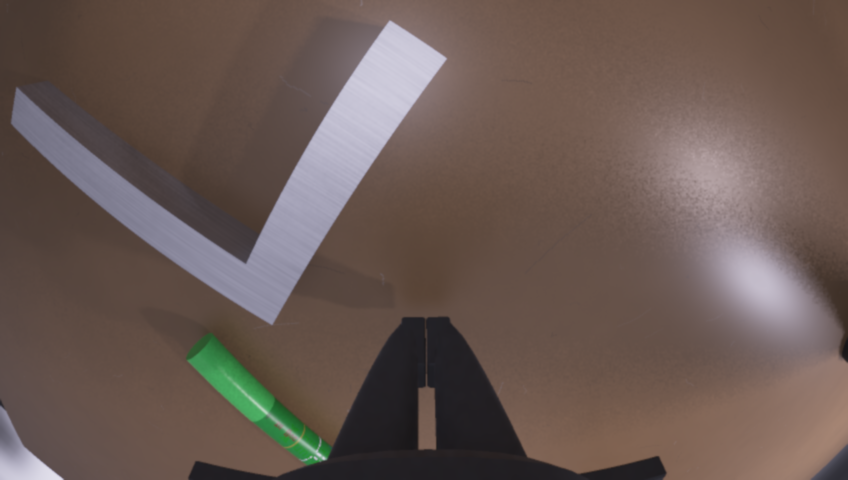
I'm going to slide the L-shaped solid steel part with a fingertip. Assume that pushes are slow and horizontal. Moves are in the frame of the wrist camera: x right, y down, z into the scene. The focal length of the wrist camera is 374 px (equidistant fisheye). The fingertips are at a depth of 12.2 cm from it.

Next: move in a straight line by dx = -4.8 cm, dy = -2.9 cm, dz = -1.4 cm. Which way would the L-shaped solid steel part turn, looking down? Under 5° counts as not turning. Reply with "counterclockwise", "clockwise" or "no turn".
no turn

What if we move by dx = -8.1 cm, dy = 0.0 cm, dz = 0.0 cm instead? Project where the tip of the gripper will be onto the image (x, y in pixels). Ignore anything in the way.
(208, 318)

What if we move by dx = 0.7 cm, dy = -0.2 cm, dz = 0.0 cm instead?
(447, 321)

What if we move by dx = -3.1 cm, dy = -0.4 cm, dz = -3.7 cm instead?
(297, 344)
